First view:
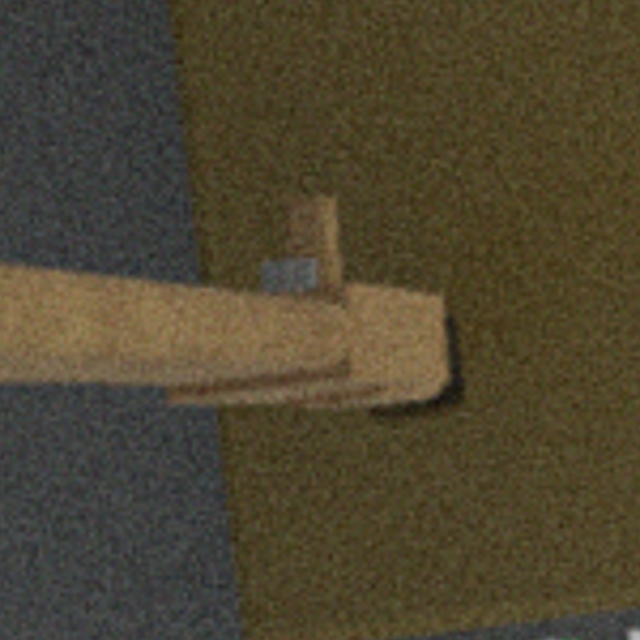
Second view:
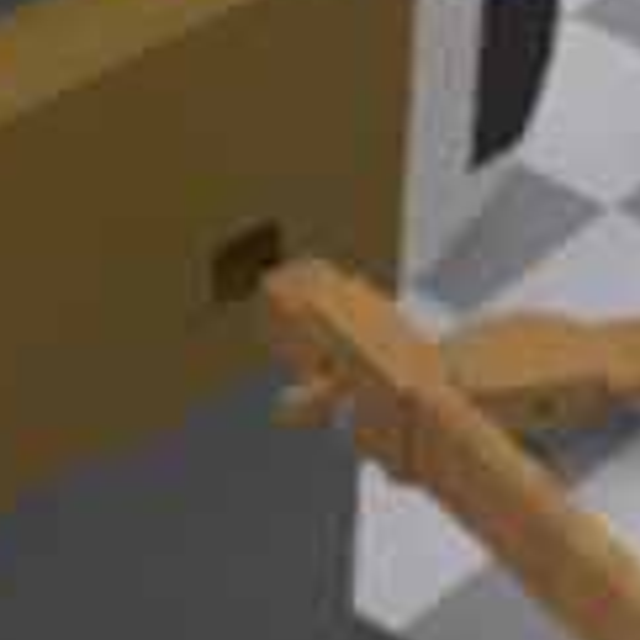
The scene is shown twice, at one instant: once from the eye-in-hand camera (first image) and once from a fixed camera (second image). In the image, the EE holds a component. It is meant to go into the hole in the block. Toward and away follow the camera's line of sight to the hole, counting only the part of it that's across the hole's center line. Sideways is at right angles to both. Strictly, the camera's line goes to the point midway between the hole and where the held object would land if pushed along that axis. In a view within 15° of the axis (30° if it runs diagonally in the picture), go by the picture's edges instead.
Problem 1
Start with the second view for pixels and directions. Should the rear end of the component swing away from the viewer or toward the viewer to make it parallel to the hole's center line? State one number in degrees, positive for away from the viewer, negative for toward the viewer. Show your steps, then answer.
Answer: If it were straight, the component would be seen about 55° from end-on
It's seen about 48° from end-on
Its rear end leans 55 - 48 = 7° toward the viewer, so its tip points away from the viewer
Answer: +7
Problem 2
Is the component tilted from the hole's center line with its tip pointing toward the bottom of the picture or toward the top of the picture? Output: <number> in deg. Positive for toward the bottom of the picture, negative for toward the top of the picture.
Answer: -5
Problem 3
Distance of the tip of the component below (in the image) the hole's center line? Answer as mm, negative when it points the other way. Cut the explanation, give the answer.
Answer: -0.2
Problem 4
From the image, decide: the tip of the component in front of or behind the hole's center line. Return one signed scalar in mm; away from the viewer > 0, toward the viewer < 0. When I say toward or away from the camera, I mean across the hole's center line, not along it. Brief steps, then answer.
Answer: The second view: tip at (285, 292), hole at (246, 266)
The first view: tip at (397, 350), hole at (406, 362)
Let g be the gap along the axis, d the offset away from the second view's camera, and s the offset downward in the second view
s ≈ -0.2 mm
In the second view it looks 3.1 mm out along the axis: 0.81 g + 0.58 d = 3.1
In the first view it looks 0.2 mm out along the axis: 0.38 g + 0.82 d + 0.42 s = 0.2
Solving: g = 5.4 mm, d = -2.1 mm
Answer: -2.1
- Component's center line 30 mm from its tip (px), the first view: (107, 334)
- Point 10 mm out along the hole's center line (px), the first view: (330, 387)
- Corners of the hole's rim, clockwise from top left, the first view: (346, 315), (452, 301), (465, 409), (359, 423)
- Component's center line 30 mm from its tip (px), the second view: (545, 541)
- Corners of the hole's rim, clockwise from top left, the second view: (213, 250), (282, 215), (279, 282), (211, 317)
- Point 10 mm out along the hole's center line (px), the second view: (343, 341)
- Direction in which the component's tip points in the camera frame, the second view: [-0.38, -0.56, 0.74]
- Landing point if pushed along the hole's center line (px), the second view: (235, 253)
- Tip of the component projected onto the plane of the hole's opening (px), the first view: (434, 339)
